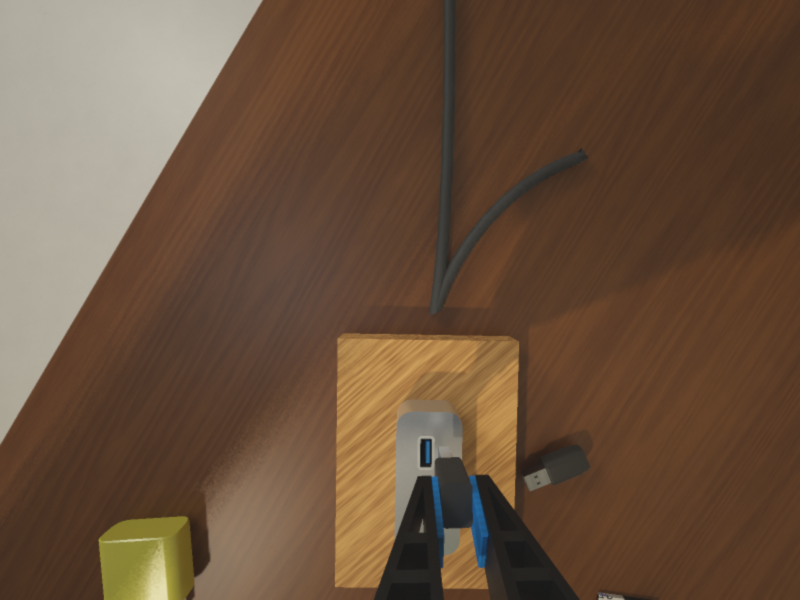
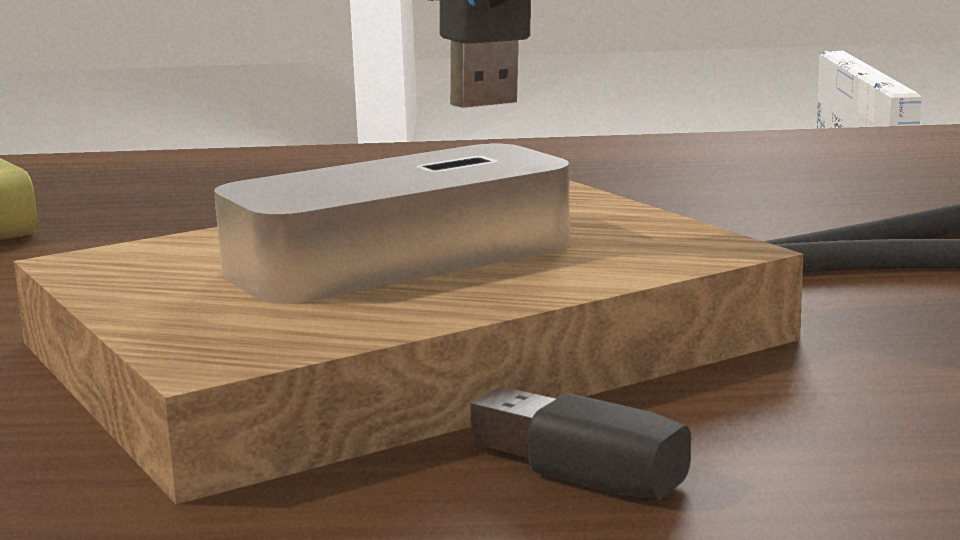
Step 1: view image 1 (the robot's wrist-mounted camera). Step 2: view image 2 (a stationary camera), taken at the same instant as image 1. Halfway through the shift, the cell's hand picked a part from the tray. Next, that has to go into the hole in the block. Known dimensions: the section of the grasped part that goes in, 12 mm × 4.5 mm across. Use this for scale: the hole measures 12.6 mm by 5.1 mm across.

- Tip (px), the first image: (443, 461)
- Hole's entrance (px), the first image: (426, 453)
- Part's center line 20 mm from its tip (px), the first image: (451, 488)
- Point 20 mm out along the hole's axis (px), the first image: (429, 478)
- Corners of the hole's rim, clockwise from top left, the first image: (420, 438), (432, 438), (431, 467), (419, 467)
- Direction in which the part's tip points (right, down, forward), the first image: [-0.03, 0.01, 1.00]
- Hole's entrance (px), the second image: (456, 164)
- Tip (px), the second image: (483, 104)
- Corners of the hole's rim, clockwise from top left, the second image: (420, 166), (478, 157), (492, 161), (434, 171)
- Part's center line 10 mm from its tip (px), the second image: (484, 49)
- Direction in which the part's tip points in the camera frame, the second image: [-0.02, 0.96, 0.29]
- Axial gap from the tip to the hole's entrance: 11.9 mm
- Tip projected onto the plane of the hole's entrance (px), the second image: (485, 167)
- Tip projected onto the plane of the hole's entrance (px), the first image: (440, 447)
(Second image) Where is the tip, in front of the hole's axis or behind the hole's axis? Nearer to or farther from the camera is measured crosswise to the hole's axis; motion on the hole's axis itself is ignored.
In front
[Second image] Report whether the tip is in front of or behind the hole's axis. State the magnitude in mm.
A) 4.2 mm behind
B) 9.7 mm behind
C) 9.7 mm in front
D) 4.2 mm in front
D
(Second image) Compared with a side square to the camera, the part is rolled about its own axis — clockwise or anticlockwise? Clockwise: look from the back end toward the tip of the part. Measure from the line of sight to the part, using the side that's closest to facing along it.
Anticlockwise
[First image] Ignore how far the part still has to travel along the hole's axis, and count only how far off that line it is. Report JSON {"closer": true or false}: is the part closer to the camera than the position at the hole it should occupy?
{"closer": true}
